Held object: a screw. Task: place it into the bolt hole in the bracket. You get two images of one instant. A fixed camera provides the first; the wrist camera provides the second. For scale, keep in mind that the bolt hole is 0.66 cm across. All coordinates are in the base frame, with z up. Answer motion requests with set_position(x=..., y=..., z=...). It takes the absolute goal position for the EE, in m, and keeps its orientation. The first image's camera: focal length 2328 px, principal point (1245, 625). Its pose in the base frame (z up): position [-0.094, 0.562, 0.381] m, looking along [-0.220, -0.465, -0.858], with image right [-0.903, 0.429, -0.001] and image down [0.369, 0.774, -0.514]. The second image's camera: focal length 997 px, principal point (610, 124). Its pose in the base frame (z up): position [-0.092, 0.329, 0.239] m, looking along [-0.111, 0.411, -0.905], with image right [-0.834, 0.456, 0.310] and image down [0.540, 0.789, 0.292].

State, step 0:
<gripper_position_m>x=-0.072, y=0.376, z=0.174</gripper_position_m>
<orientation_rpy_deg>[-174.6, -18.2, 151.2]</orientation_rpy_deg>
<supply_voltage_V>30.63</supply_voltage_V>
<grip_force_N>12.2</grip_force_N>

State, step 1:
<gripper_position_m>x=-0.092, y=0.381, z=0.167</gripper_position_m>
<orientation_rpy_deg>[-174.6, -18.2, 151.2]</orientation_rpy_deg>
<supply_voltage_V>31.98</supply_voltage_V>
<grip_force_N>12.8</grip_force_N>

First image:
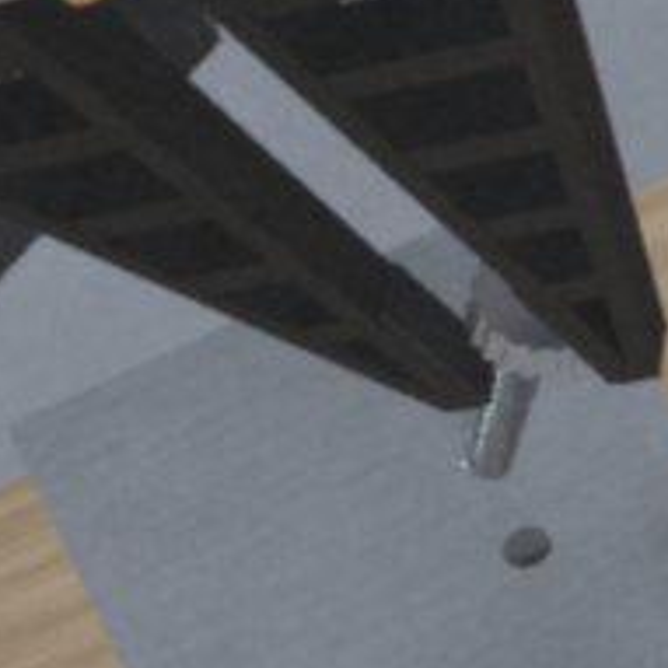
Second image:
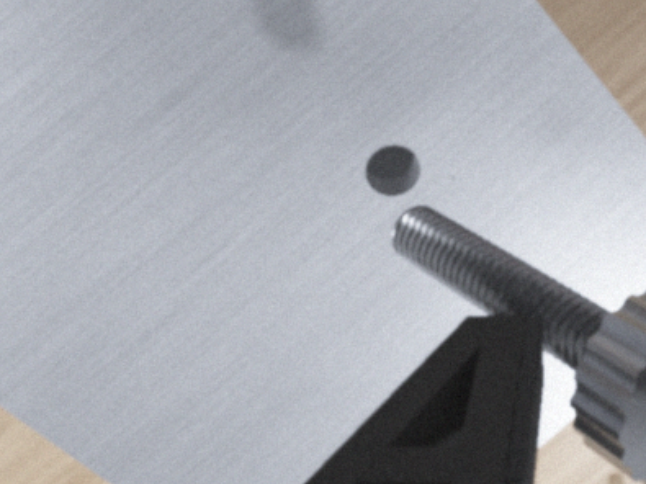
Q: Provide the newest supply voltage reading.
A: 31.98 V
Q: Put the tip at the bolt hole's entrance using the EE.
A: set_position(x=-0.092, y=0.381, z=0.148)
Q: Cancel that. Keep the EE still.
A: set_position(x=-0.092, y=0.381, z=0.167)
